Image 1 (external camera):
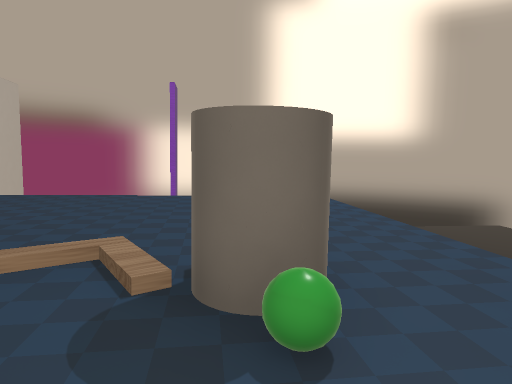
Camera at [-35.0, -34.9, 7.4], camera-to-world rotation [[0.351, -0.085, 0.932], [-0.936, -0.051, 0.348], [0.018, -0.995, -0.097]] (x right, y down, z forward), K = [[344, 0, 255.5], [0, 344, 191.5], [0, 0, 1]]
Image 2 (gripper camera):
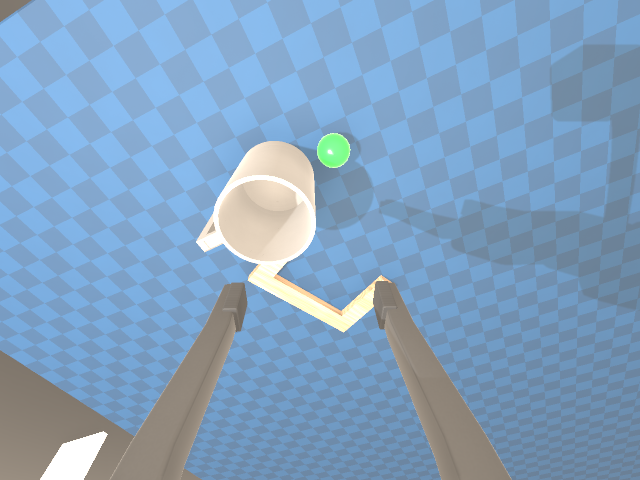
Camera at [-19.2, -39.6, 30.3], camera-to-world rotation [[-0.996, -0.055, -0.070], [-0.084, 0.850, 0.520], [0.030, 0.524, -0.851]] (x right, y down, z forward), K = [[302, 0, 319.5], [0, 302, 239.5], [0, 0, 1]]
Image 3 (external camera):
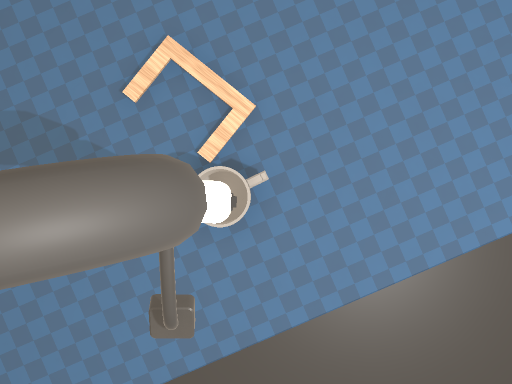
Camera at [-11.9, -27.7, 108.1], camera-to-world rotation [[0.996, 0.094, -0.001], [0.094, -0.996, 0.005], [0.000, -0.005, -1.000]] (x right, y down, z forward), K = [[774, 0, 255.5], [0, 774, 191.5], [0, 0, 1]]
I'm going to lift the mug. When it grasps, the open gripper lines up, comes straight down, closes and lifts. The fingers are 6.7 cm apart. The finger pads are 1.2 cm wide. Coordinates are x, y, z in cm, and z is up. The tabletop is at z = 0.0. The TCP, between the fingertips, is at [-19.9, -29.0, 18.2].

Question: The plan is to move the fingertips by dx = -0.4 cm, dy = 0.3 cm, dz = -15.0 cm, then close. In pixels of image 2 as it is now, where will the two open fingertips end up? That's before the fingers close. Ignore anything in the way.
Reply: [278, 188] and [348, 188]

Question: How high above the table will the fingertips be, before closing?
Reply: 3.2 cm

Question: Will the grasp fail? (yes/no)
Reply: no

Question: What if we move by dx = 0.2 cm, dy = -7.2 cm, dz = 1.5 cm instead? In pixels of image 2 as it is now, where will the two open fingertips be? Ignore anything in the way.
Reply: [225, 168] and [411, 169]

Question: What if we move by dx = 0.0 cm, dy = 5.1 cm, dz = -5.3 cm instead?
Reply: [261, 297] and [349, 296]

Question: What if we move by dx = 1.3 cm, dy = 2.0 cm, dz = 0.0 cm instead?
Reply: [224, 320] and [344, 318]

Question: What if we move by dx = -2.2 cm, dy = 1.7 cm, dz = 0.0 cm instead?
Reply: [287, 318] and [406, 316]

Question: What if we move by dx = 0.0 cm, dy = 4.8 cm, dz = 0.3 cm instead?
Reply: [248, 358] and [360, 356]

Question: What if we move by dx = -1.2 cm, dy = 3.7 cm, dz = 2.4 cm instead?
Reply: [263, 379] and [391, 376]

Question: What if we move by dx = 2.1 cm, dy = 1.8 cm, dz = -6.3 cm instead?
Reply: [233, 252] and [325, 252]

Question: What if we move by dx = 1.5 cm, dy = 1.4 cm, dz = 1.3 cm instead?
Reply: [212, 329] and [344, 327]
